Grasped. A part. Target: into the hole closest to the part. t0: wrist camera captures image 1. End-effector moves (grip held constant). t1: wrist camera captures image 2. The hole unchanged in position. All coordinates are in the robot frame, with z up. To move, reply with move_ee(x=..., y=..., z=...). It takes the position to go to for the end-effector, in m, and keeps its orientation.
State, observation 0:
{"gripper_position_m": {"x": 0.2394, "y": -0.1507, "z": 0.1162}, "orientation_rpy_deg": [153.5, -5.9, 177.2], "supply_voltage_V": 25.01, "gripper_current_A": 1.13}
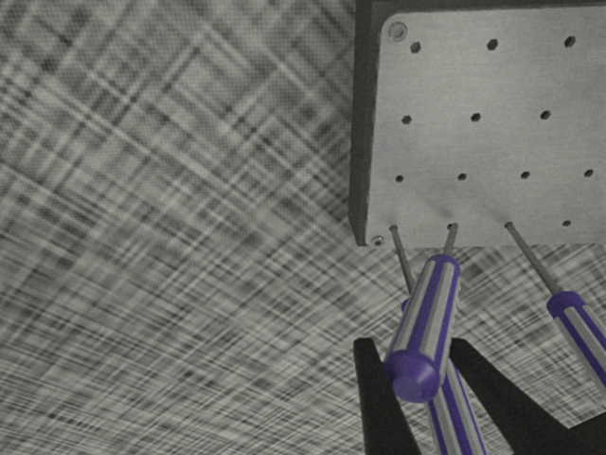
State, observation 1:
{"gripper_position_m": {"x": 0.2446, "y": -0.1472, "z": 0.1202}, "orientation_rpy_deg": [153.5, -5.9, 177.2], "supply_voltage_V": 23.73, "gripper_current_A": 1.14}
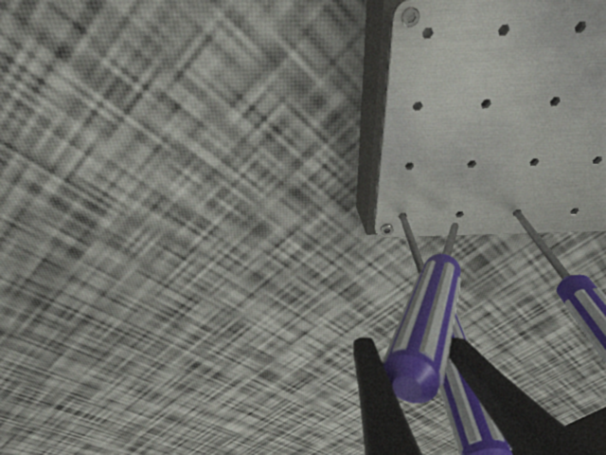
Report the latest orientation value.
[153.5, -5.9, 177.2]
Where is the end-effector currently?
{"x": 0.2446, "y": -0.1472, "z": 0.1202}
